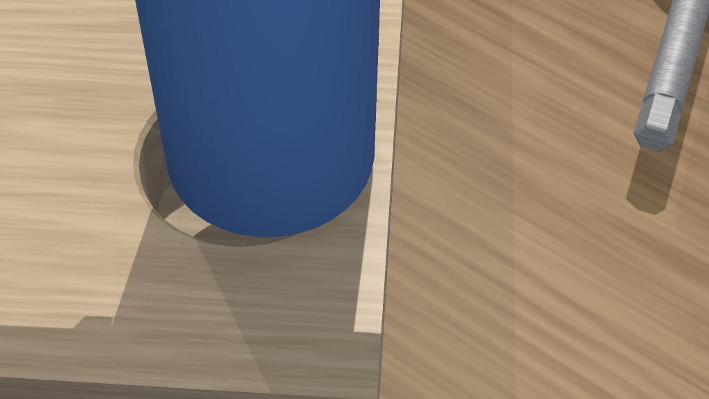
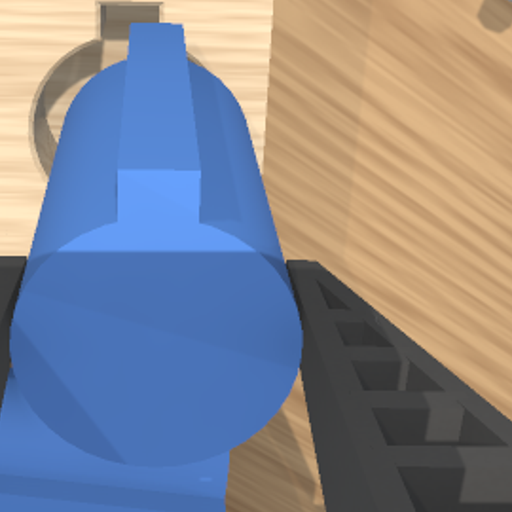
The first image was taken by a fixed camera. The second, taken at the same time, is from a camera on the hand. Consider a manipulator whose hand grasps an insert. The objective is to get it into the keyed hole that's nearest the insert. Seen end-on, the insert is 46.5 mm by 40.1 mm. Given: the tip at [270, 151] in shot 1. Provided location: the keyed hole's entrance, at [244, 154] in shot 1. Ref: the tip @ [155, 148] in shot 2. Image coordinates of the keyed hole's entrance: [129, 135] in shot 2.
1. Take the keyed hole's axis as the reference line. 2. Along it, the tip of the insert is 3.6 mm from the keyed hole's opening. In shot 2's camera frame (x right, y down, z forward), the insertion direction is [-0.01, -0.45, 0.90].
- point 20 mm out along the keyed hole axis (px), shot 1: [236, 86]
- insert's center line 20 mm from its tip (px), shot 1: [265, 82]
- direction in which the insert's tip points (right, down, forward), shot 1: [-0.01, 0.58, 0.81]
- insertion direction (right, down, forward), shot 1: [0.00, 0.59, 0.81]
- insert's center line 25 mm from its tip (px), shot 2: [155, 194]
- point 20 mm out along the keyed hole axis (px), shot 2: [126, 168]
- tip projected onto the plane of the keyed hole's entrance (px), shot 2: [155, 143]
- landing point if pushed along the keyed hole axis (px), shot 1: [271, 162]
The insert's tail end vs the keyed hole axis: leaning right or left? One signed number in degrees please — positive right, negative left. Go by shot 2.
1
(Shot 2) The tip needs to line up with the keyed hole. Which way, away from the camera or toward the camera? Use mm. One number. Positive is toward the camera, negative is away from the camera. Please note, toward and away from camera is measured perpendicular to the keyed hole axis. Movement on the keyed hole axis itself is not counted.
1
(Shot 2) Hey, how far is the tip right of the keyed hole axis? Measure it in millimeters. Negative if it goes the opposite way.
6
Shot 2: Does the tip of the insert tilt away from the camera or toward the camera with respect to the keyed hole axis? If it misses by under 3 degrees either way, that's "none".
none
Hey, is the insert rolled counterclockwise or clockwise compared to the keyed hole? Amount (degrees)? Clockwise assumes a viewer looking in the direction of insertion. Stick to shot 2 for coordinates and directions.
0 degrees
